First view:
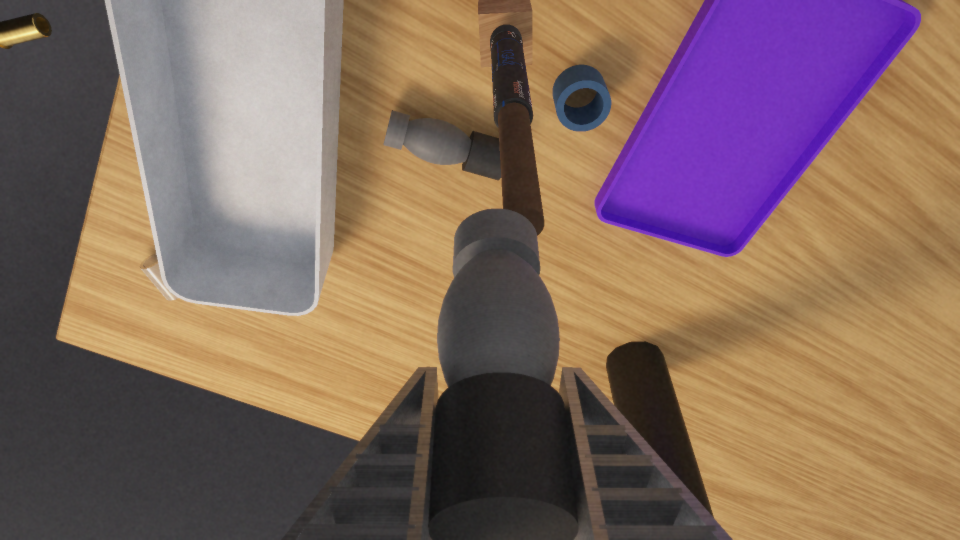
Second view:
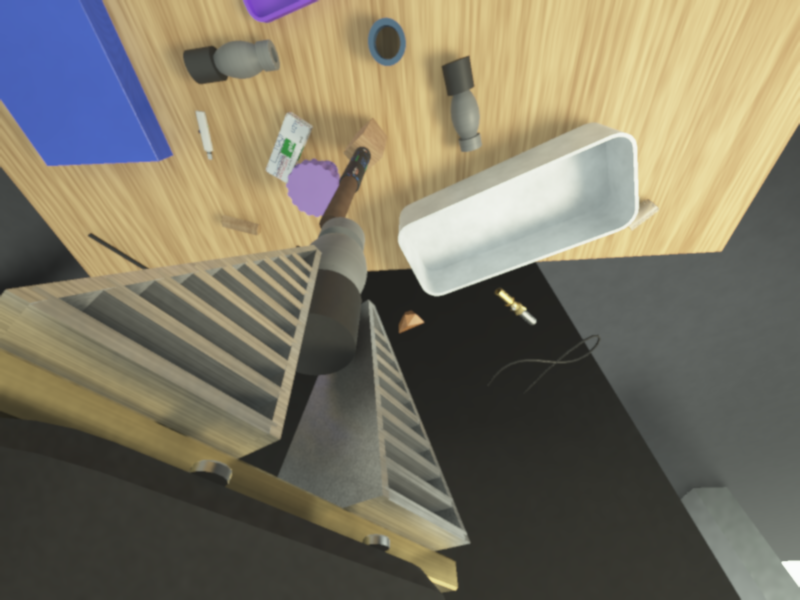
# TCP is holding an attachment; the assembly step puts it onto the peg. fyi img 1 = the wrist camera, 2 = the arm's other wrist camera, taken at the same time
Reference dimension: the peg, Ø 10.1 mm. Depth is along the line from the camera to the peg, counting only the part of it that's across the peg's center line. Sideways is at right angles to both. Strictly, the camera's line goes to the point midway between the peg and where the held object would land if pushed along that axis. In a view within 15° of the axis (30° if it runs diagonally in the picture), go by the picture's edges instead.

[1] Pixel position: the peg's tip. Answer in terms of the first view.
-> [524, 224]

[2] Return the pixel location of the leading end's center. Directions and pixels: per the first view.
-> [495, 240]

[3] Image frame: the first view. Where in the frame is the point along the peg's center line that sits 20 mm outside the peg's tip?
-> [529, 276]

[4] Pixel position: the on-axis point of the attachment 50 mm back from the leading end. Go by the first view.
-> [500, 417]

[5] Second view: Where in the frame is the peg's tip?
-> [330, 225]

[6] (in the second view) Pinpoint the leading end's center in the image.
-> [342, 238]

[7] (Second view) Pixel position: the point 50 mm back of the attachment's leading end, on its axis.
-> [324, 302]

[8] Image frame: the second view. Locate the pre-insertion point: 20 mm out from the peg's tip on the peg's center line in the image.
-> [320, 245]

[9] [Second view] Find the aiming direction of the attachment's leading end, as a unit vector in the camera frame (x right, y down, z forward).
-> [-0.05, -0.58, 0.81]

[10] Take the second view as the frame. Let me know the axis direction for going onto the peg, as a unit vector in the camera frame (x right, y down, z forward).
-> [0.01, -0.61, 0.79]

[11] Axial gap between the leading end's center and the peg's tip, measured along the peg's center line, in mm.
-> 3.9 mm

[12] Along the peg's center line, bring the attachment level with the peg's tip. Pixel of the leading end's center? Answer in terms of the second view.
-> [344, 234]

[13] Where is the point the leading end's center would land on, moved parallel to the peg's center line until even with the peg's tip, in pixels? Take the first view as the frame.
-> [495, 231]

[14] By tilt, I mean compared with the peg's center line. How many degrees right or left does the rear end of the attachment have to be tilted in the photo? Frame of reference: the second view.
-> 1.8° left.

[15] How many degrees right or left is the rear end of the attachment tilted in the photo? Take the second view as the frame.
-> 1.8° right.

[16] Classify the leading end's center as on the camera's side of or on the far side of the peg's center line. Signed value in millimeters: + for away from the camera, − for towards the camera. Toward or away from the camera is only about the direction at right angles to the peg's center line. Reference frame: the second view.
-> 1.3

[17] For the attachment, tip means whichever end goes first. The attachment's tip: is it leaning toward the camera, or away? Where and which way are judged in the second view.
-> away

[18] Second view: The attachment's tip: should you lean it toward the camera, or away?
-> toward

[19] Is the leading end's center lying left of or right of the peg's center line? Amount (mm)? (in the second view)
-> Right, 7.3 mm

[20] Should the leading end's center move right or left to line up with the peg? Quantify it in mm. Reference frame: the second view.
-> Left, 7.3 mm
